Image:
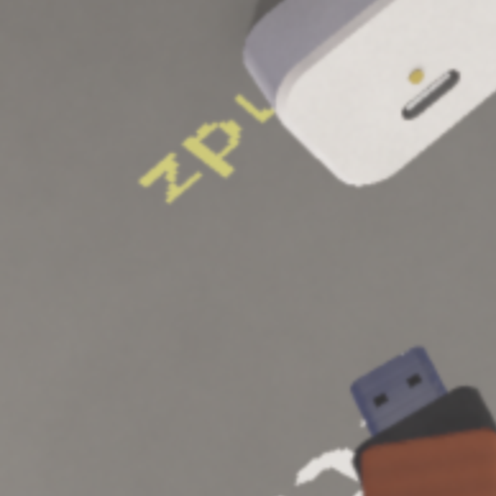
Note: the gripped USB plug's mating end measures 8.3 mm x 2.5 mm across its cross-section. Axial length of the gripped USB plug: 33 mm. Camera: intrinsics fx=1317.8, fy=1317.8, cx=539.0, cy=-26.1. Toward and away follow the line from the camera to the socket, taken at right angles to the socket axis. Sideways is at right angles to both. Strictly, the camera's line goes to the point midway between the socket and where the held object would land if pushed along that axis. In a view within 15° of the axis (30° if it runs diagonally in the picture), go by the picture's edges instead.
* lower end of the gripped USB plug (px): (386, 367)
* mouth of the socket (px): (431, 95)
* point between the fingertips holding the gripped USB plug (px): (451, 478)
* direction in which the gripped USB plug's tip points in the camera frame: [-0.47, -0.63, 0.61]
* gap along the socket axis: 32.8 mm
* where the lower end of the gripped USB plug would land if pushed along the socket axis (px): (263, 165)
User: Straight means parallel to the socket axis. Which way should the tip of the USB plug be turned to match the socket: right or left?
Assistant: Left
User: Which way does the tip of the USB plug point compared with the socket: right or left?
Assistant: Right
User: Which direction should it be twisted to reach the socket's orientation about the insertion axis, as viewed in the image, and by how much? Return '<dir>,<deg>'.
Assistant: counterclockwise,12
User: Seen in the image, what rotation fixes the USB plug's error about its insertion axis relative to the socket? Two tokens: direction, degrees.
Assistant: anticlockwise 12
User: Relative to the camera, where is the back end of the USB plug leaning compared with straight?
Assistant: Away from the camera
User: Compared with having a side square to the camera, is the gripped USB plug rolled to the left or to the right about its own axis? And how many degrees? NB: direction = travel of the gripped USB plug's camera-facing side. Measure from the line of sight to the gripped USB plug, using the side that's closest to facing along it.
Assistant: left, 2 deg
